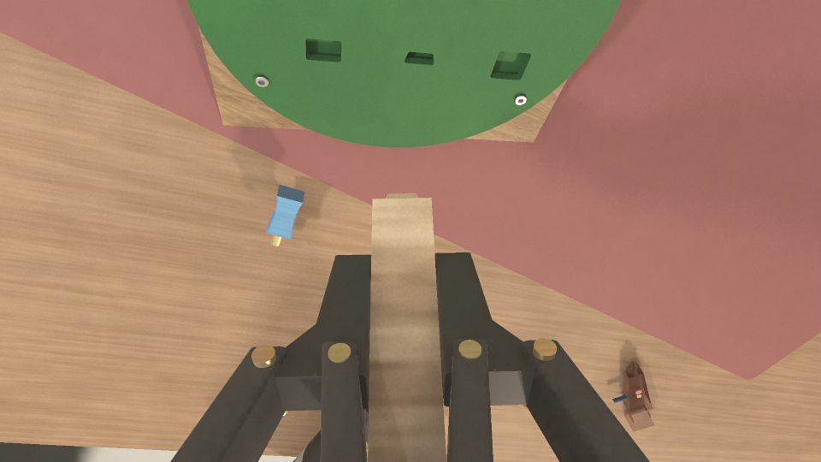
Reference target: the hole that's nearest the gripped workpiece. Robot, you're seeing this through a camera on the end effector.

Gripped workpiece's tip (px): (401, 197)
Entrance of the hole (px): (420, 58)
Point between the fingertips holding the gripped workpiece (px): (403, 270)
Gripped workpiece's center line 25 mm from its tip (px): (403, 276)
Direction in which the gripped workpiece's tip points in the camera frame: [-0.03, -0.86, 0.50]
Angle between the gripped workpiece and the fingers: 22.2 degrees
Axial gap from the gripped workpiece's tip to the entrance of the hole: 58.3 mm
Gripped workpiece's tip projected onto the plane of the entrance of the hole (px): (392, 61)

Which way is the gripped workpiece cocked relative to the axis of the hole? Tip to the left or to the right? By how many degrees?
2.3 degrees right

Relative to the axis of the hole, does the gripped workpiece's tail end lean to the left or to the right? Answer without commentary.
Left

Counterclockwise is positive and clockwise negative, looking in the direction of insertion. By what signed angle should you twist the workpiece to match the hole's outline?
-8.5°

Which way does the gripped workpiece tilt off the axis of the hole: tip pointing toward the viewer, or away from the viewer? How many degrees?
0.6 degrees toward

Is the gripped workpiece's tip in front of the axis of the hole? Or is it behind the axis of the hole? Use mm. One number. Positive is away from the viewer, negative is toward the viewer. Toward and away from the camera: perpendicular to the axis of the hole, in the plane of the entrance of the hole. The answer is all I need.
0.2
